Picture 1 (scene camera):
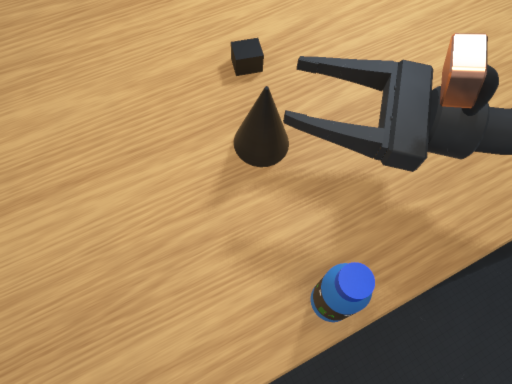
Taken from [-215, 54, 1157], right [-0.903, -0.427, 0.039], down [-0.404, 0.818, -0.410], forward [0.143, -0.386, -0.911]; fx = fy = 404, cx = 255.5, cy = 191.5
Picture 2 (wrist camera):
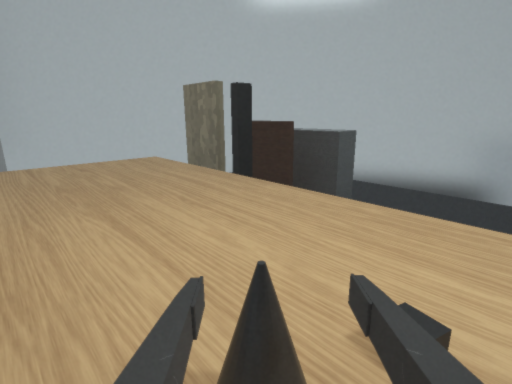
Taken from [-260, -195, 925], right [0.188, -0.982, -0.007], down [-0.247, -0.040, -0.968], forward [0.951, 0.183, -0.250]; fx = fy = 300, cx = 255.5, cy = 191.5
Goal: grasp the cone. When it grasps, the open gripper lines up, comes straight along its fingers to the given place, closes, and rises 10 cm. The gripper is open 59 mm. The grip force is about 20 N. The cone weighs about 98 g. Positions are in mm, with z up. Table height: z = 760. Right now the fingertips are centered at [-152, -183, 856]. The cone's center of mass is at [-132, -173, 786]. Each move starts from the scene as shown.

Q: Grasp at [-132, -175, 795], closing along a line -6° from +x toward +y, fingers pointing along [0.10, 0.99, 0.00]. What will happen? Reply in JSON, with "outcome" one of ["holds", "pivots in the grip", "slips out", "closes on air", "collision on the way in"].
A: {"outcome": "holds"}

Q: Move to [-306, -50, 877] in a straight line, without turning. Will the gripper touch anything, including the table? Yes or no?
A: No

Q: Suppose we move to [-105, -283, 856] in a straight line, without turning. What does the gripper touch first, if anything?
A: Nothing
